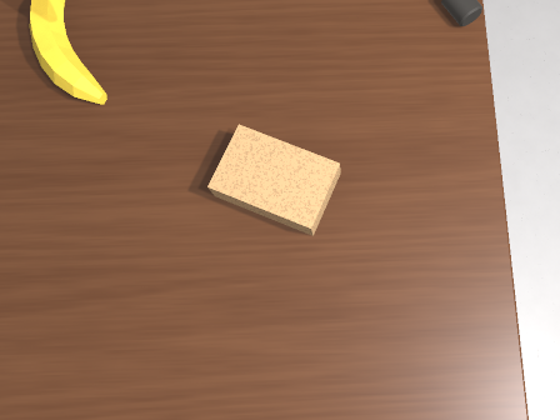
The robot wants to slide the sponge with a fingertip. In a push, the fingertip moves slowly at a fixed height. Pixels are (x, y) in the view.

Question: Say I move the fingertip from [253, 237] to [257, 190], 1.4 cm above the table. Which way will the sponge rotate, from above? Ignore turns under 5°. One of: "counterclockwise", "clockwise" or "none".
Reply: clockwise
